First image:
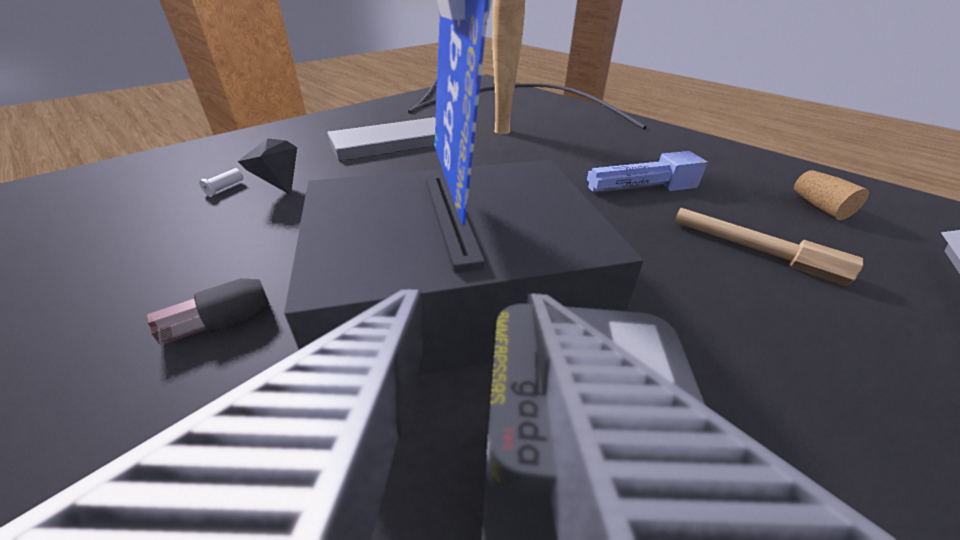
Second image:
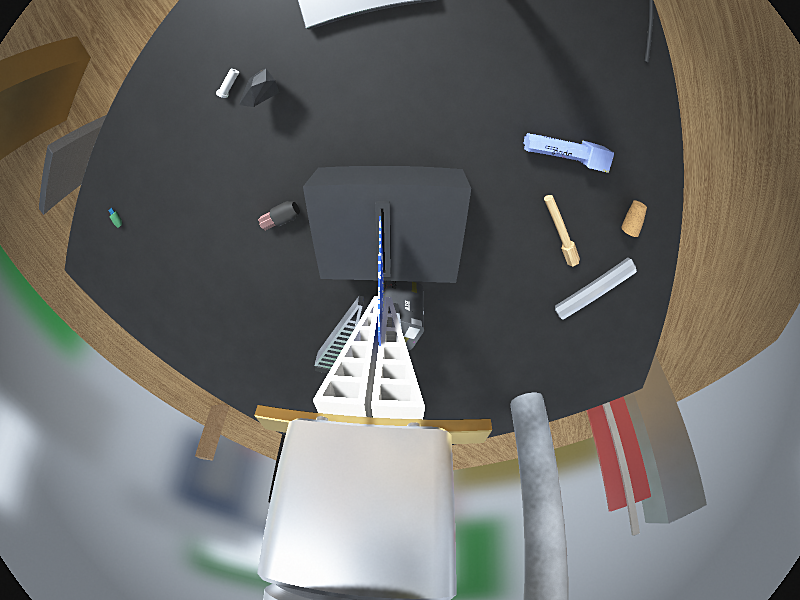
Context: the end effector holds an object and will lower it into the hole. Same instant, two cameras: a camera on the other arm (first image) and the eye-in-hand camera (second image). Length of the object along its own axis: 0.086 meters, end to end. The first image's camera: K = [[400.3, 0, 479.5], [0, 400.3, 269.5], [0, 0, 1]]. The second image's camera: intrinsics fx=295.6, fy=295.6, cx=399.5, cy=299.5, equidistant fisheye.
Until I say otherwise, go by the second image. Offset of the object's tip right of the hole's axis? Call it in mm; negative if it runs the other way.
0
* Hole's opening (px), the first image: [450, 211]
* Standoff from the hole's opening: 11 mm
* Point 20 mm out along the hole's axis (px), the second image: [380, 260]
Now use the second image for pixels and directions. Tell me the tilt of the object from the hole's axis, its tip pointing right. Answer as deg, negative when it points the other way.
-5
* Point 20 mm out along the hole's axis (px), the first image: [448, 159]
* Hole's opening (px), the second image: [383, 243]
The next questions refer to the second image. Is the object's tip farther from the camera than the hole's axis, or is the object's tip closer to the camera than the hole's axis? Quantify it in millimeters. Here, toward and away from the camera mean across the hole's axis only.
Closer, 2 mm
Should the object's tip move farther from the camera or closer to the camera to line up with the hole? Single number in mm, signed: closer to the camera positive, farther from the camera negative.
-2
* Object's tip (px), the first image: [447, 180]
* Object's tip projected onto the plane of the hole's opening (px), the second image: [382, 240]
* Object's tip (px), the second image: [381, 249]
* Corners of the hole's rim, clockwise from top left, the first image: [436, 179], [440, 178], [468, 253], [463, 254]
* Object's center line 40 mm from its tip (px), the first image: [456, 55]
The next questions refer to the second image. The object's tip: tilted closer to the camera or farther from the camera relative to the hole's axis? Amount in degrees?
Closer, 3°
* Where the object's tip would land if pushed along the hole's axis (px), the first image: [448, 208]
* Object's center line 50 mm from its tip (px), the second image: [381, 306]
